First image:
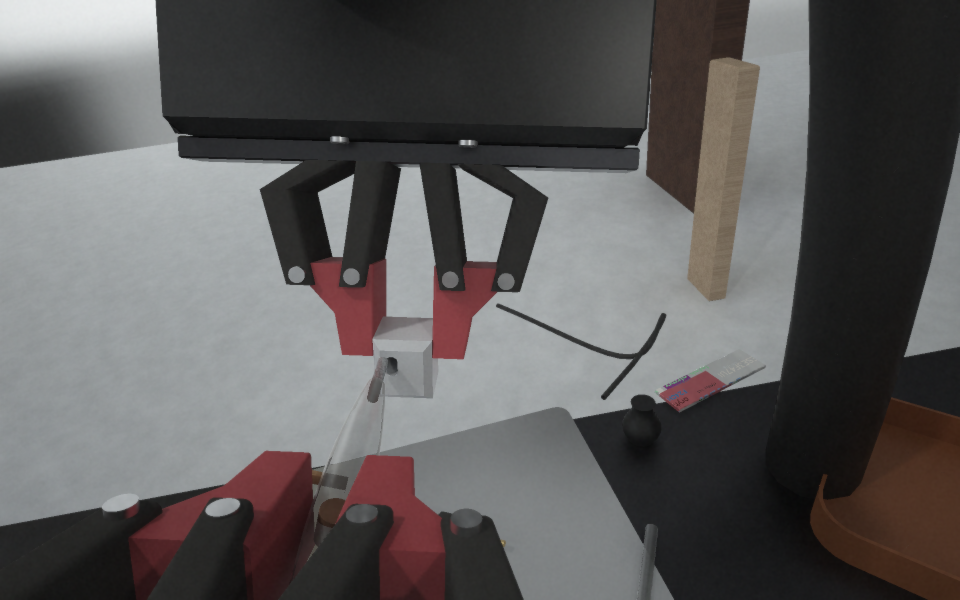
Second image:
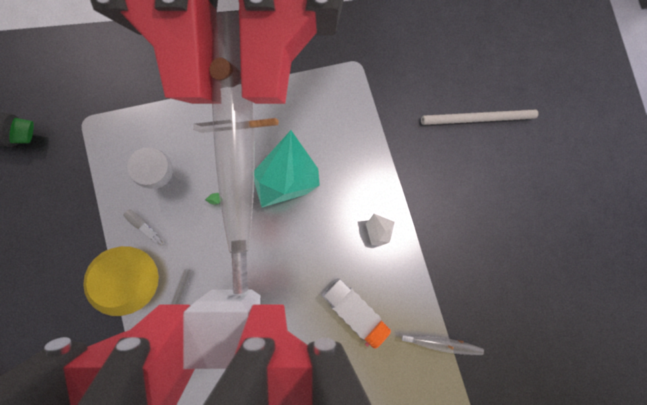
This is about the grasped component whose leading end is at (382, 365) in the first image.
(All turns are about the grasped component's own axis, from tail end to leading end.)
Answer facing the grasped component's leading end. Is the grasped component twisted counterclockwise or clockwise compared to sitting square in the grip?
counterclockwise
